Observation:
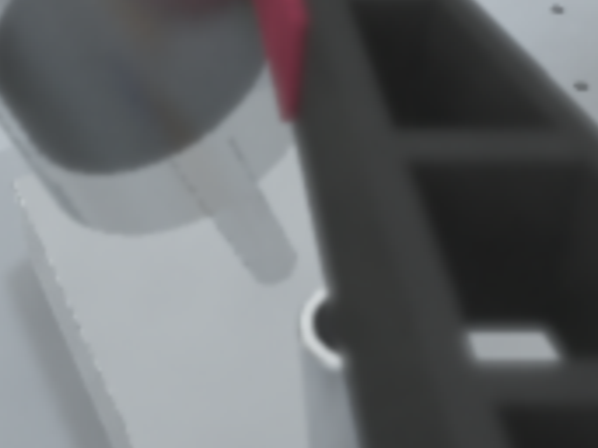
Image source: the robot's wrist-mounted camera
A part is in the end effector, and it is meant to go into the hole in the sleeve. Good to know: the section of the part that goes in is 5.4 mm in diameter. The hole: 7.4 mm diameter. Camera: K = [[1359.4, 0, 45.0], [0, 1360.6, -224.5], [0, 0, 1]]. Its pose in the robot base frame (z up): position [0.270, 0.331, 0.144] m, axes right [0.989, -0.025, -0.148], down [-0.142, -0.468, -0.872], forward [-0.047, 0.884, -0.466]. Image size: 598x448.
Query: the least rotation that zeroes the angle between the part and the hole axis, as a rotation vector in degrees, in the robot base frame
[-1, 19, 0]

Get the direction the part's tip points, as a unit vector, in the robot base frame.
[0.33, 0.01, -0.94]

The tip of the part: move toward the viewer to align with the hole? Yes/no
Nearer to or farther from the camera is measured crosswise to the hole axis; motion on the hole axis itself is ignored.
No

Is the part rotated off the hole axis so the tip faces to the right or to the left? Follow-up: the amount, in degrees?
Right, 19 deg

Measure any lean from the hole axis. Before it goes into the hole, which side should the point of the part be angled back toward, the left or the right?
It should be angled back toward the left.

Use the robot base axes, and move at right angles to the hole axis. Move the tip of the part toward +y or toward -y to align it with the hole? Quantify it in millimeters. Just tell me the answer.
+y, 1.1 mm

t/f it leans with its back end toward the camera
true

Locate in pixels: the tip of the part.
(273, 263)

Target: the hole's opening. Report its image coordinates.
(352, 323)

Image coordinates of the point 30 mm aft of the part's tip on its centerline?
(118, 21)

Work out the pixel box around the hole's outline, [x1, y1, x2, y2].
[310, 290, 395, 359]

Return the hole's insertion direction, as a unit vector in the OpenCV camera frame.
[0.15, 0.87, 0.47]

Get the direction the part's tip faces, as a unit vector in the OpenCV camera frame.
[0.46, 0.77, 0.44]

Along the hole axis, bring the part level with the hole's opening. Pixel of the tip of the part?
(281, 342)
